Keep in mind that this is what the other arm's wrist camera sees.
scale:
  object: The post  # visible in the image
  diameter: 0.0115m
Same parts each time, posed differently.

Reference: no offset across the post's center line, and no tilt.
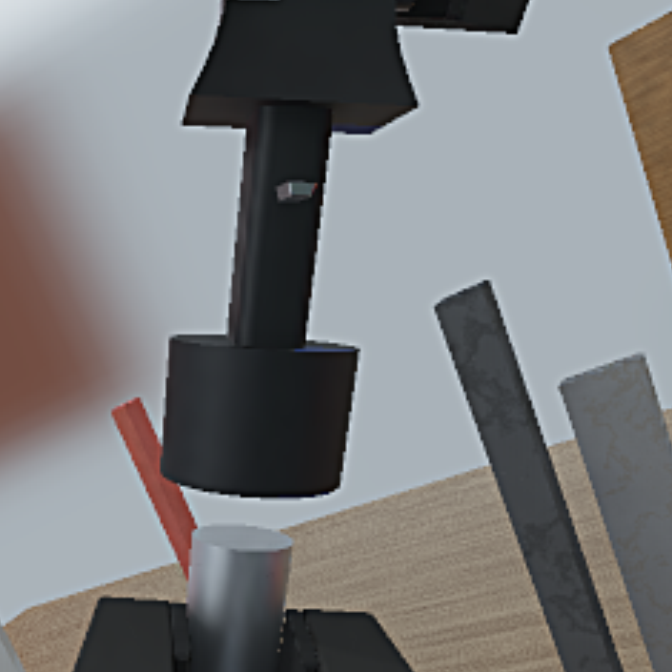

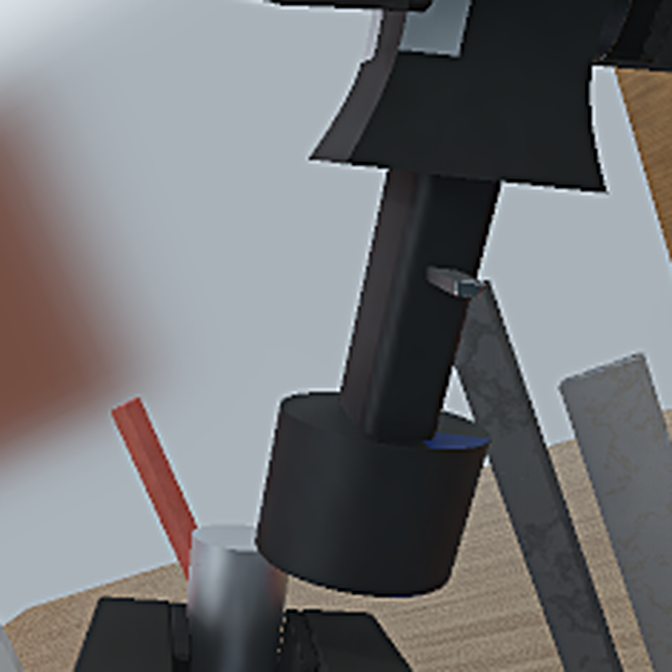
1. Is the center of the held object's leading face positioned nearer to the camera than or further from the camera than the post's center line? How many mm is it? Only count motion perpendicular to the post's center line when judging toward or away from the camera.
9.0 mm nearer
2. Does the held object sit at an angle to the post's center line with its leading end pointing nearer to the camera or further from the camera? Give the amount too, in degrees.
5.4 degrees further
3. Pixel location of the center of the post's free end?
(242, 537)
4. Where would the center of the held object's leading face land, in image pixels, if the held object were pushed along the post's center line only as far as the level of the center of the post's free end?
(348, 569)
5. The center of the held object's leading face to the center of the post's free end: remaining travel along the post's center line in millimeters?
1.3 mm

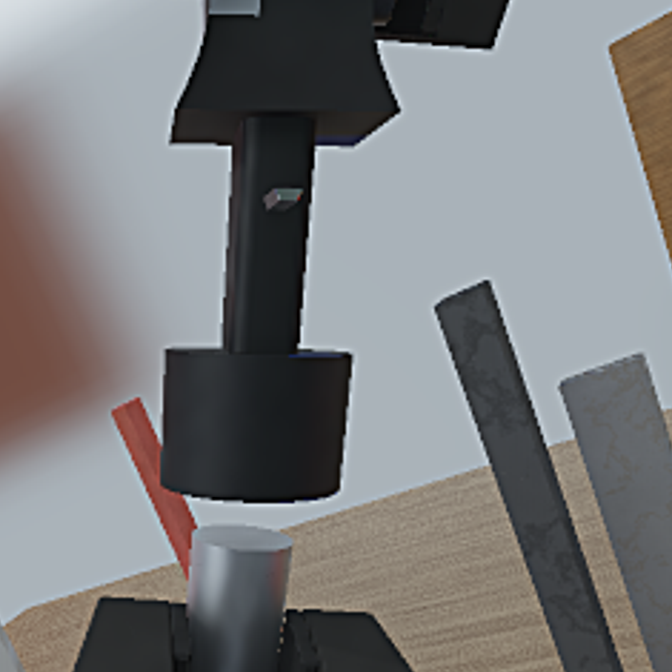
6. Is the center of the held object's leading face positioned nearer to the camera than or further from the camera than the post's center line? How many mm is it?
0.3 mm further
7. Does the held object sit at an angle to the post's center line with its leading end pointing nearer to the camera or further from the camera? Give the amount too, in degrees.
1.9 degrees nearer
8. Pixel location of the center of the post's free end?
(242, 537)
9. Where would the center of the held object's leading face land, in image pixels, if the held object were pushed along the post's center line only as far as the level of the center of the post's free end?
(243, 536)
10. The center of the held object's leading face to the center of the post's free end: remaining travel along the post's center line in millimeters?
5.7 mm

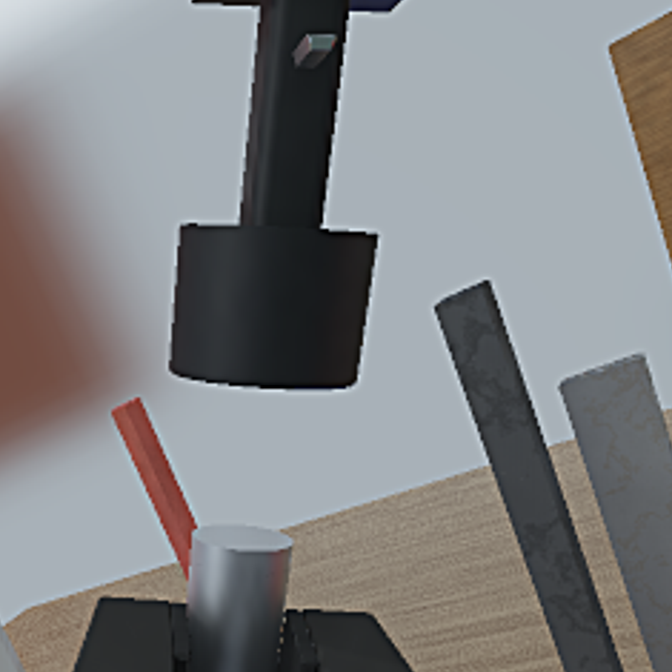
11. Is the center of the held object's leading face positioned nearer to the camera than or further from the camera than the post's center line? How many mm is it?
0.1 mm nearer
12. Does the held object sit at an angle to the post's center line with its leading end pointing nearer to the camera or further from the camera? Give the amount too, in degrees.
0.5 degrees further
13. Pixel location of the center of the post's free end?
(242, 537)
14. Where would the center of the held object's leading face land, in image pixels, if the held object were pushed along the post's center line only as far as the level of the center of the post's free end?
(244, 537)
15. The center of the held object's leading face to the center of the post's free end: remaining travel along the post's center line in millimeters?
17.7 mm

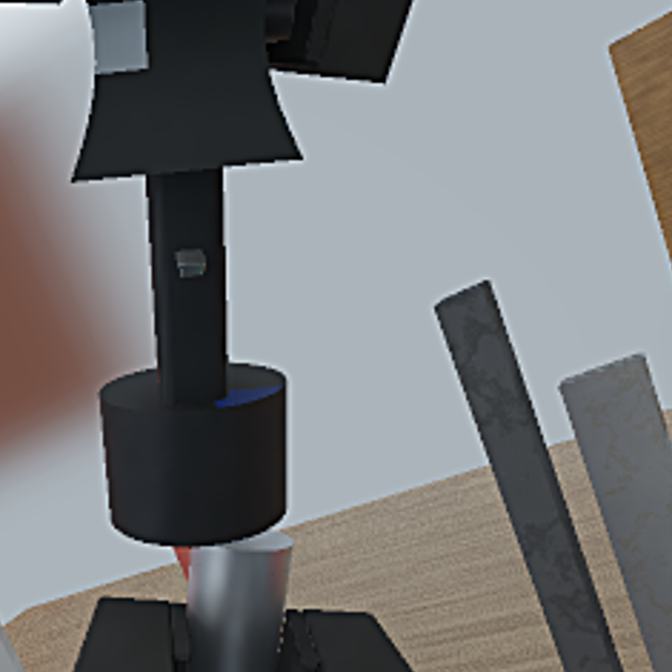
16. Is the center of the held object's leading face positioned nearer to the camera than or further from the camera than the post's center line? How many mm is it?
0.0 mm
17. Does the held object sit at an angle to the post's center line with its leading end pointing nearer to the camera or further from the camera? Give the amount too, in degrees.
8.4 degrees further
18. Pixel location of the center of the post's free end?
(242, 537)
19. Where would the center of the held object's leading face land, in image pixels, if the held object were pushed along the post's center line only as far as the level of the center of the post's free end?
(195, 533)
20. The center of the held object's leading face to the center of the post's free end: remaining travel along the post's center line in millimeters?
2.3 mm

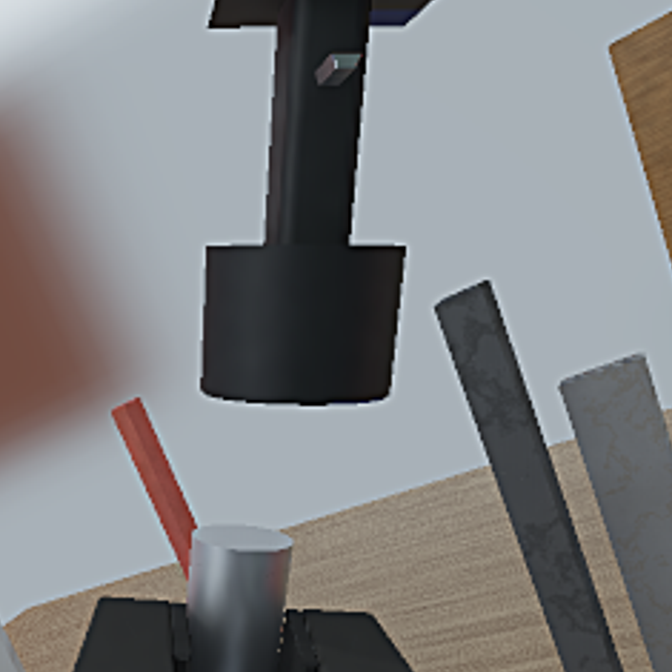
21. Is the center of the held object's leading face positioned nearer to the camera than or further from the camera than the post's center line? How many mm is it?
0.2 mm nearer
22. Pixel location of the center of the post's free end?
(242, 537)
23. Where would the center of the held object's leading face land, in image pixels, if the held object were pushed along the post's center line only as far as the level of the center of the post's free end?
(275, 540)
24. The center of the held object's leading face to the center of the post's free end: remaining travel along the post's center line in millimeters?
16.2 mm

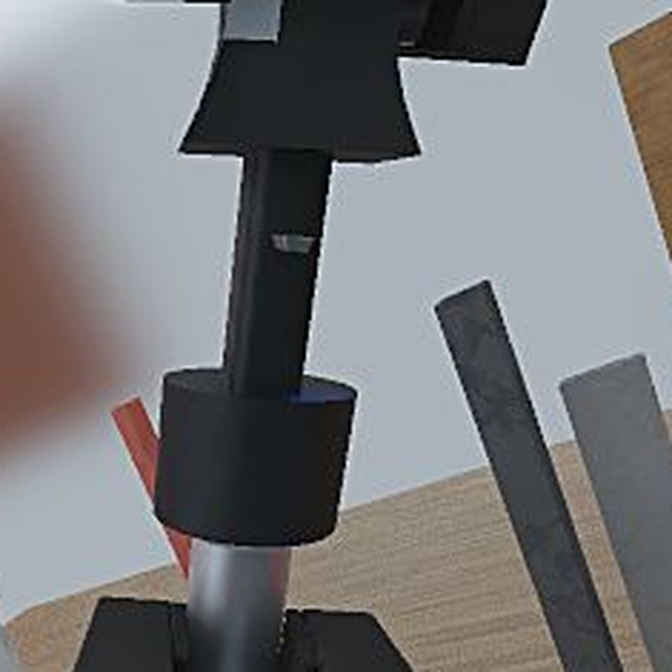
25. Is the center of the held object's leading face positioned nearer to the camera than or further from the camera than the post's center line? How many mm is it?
3.6 mm nearer
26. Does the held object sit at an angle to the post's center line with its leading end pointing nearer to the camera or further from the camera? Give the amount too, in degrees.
2.9 degrees further
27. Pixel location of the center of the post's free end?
(242, 537)
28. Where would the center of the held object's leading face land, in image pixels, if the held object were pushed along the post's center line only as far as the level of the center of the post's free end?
(240, 545)
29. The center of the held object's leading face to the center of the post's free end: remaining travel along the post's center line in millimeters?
3.0 mm

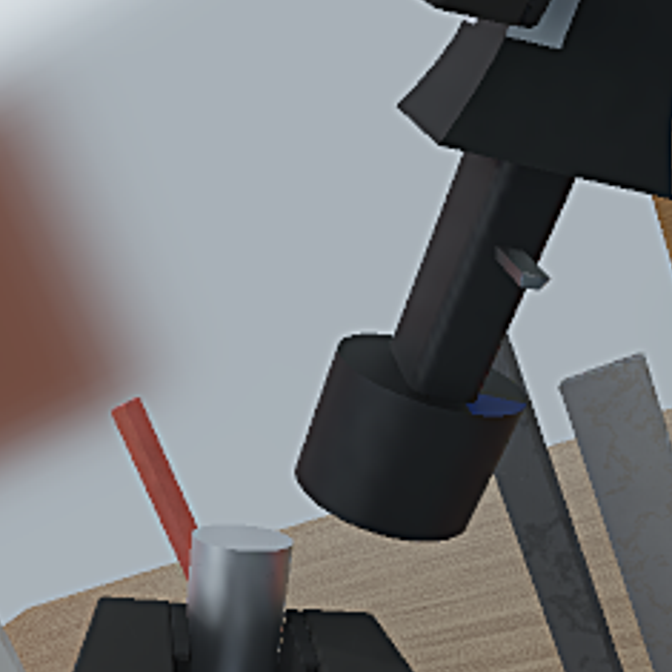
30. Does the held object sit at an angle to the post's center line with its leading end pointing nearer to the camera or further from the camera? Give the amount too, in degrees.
13.5 degrees further
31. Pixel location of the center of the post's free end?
(242, 537)
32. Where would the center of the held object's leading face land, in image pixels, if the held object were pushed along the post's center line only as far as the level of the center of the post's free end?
(372, 543)
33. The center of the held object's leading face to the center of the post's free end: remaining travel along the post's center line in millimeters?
5.6 mm
